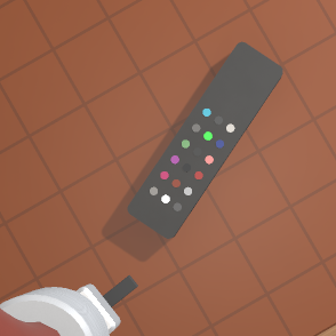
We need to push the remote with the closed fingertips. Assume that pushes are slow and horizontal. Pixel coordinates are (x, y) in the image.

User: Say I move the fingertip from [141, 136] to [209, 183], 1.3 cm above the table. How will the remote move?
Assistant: It slides, and turns counterclockwise by about 30° (seen from above).
